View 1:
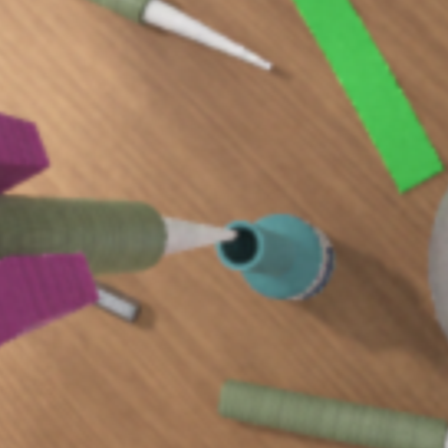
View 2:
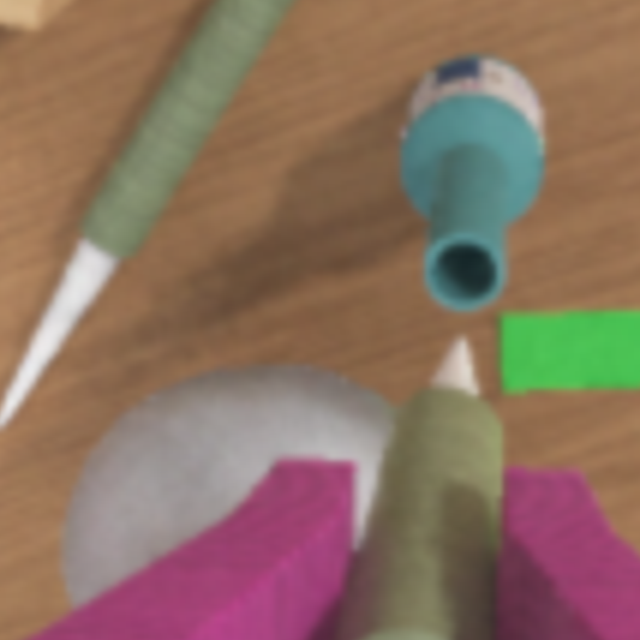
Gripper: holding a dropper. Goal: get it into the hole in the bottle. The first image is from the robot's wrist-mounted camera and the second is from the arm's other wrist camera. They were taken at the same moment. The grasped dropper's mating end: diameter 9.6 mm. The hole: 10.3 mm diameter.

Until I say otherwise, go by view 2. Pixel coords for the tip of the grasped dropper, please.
(460, 345)

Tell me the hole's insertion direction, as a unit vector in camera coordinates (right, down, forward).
[0.05, -0.50, 0.87]

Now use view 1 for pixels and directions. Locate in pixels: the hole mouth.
(239, 245)

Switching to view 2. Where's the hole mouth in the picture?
(464, 272)

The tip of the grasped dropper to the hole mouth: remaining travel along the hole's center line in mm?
Unclear at this size: roughly 0 to 27 mm. A closer look would help.

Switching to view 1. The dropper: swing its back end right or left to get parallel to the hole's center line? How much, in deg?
right, 8 degrees

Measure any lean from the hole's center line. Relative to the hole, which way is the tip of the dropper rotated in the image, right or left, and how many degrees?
Right, 8 degrees

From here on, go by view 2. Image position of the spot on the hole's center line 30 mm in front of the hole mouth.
(459, 343)

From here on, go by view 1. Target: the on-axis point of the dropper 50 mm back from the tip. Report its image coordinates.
(140, 236)

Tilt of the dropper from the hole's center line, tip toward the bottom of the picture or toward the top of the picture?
up

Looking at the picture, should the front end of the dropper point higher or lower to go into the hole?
lower

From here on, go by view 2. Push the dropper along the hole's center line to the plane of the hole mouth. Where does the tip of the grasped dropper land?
(463, 292)

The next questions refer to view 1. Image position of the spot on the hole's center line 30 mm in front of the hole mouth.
(212, 237)

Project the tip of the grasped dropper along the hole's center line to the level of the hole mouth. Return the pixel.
(251, 240)

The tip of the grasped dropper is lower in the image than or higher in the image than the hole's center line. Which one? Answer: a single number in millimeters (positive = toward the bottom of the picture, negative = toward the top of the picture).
-1.2

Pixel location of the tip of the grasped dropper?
(232, 234)

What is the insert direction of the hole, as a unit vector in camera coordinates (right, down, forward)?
[0.46, 0.09, 0.88]

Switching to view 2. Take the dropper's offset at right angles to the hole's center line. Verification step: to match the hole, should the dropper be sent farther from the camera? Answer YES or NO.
NO
